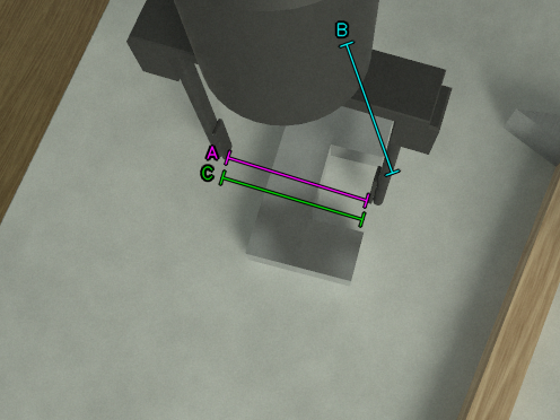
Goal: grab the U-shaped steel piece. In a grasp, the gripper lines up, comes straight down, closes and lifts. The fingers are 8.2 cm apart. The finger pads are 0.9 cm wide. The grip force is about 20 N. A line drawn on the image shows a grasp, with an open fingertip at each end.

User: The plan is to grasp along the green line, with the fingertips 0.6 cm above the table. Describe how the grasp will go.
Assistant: It's held firmly, and lifts cleanly.
